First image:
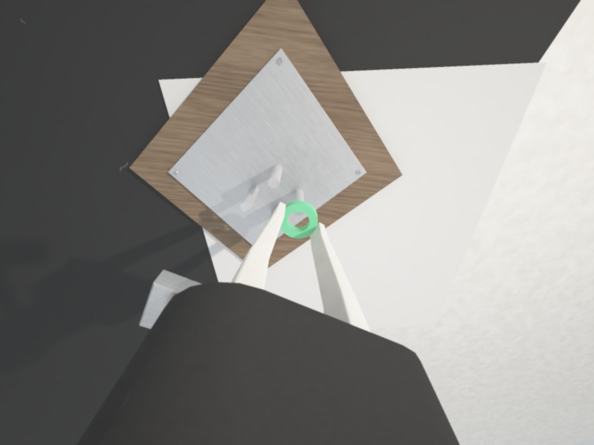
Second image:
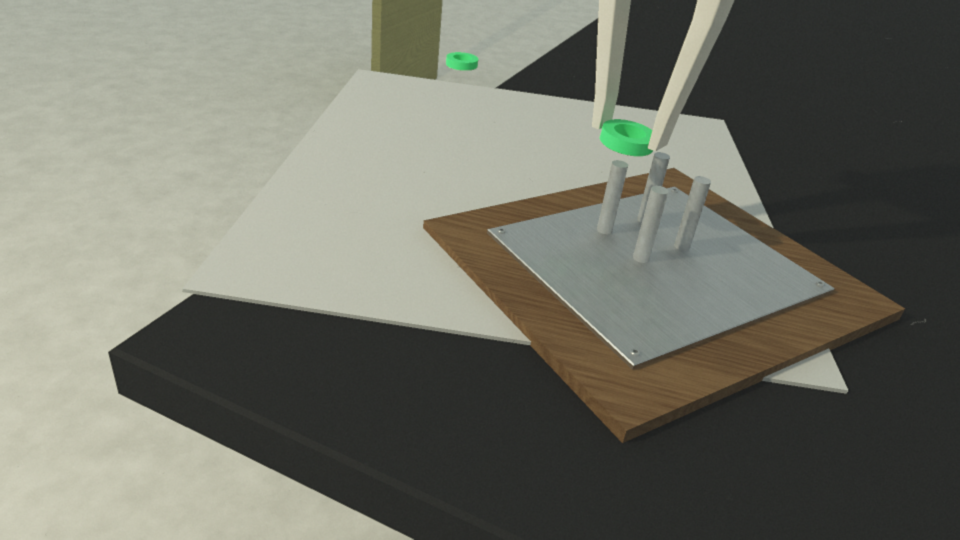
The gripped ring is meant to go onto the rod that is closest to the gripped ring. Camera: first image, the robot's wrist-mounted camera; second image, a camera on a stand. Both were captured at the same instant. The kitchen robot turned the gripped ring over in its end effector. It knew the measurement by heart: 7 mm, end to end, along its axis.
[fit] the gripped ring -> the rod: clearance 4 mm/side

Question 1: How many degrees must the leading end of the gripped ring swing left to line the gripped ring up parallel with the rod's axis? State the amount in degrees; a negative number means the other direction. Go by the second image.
-3

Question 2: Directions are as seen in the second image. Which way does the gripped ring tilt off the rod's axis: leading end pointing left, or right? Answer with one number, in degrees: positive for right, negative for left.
-3

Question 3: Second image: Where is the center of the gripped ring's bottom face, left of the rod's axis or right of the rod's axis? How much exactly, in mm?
right, 1 mm

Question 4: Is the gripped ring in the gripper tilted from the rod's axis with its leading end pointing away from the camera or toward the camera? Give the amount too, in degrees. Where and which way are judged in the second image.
away, 1 deg

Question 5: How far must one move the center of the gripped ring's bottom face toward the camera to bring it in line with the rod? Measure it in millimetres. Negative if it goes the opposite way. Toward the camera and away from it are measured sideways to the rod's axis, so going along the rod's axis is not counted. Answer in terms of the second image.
0

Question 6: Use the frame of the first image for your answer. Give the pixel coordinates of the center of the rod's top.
(299, 210)

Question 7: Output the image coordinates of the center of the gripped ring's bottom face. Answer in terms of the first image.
(298, 217)

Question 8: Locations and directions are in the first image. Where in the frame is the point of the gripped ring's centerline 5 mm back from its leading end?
(298, 220)

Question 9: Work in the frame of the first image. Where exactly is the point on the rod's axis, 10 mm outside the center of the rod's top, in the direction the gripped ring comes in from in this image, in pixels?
(299, 216)

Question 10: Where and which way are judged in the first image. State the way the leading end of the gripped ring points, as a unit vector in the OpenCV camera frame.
[0.05, -0.47, 0.88]

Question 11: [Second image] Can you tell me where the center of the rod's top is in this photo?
(620, 163)

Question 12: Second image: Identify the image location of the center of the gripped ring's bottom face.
(626, 143)

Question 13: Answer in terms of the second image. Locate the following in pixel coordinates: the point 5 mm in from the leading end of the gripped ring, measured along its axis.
(628, 134)

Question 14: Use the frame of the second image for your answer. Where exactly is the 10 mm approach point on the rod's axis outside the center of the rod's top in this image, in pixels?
(624, 146)

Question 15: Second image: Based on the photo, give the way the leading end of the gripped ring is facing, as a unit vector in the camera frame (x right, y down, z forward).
[-0.16, 0.81, 0.57]

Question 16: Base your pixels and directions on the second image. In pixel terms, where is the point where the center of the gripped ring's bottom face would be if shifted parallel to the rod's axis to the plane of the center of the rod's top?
(621, 163)

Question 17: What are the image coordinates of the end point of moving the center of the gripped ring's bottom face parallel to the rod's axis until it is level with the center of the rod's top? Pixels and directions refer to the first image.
(298, 211)
